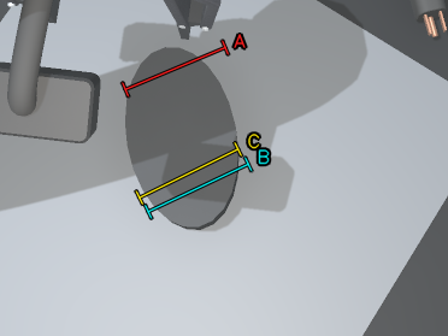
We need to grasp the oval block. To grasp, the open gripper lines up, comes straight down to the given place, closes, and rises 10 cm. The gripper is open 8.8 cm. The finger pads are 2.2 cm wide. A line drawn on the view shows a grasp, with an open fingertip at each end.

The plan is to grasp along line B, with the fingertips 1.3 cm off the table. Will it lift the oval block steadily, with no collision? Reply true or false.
true
